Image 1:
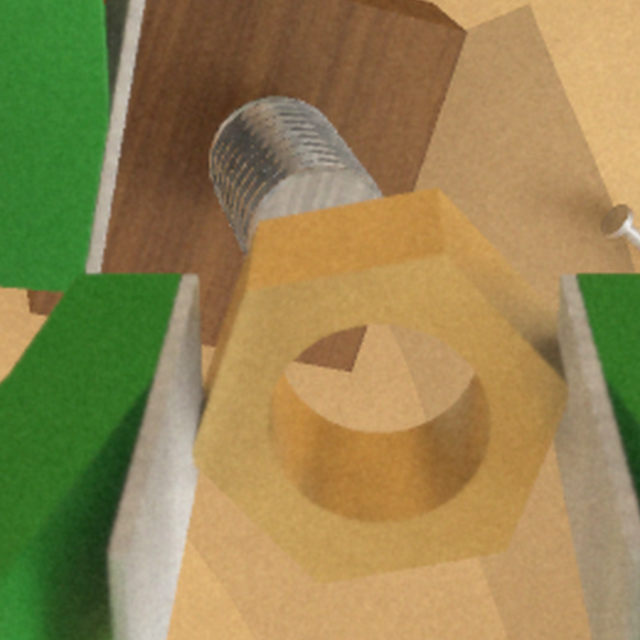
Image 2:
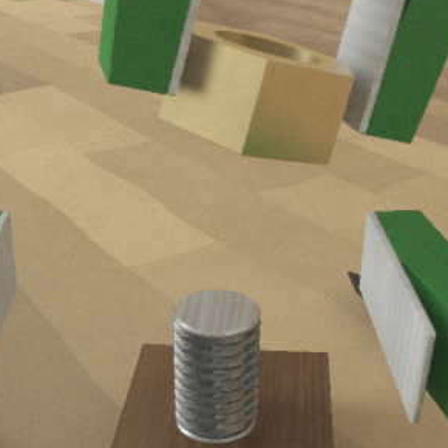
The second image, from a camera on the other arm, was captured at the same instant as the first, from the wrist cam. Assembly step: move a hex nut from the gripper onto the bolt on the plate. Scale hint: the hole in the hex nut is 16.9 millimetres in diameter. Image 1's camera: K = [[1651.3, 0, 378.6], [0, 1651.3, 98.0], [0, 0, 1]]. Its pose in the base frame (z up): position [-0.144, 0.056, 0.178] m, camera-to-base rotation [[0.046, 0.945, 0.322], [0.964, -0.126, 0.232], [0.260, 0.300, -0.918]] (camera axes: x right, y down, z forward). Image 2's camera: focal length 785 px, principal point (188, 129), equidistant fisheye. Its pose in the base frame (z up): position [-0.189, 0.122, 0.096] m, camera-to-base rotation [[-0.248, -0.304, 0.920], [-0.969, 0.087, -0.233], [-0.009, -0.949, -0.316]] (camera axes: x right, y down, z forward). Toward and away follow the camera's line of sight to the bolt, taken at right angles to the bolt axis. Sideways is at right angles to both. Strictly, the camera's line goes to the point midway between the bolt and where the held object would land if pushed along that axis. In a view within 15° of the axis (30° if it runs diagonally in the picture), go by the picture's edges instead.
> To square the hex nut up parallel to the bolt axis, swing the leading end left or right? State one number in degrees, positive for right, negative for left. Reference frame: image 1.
-14
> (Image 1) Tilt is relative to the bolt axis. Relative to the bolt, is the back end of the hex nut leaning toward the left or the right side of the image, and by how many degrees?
Toward the left side, 14 degrees
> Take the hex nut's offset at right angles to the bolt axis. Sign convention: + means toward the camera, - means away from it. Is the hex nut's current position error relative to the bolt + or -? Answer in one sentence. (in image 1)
The error is +.
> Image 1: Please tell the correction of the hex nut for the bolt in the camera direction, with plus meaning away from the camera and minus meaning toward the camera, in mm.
+5.8 mm
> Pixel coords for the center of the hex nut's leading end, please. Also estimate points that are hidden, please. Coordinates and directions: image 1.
(379, 342)
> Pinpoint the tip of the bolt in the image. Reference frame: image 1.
(321, 237)
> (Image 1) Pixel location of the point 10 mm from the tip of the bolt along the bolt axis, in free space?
(344, 276)
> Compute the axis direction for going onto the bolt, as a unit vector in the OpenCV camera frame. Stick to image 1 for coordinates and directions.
[-0.26, -0.30, 0.92]
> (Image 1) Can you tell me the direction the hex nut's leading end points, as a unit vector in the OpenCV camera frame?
[0.00, -0.32, 0.95]
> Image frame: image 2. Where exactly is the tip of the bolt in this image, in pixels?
(217, 309)
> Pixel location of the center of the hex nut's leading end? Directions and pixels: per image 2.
(245, 131)
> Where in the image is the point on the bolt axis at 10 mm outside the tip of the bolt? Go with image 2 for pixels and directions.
(217, 259)
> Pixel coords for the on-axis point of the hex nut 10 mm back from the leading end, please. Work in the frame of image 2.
(262, 69)
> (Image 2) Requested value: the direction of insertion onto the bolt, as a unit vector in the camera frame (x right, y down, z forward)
[0.01, 0.95, 0.32]
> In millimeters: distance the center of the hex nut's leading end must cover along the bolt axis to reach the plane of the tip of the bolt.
34.5 mm
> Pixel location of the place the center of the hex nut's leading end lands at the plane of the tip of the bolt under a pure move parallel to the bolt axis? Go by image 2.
(241, 322)
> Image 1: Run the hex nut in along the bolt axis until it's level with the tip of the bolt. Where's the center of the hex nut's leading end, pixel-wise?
(291, 195)
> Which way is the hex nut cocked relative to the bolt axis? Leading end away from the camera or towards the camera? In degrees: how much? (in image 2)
towards, 4°
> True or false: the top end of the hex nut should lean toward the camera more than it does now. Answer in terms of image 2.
True
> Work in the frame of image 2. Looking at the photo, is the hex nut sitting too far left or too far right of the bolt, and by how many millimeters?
Too far right, 4.2 mm
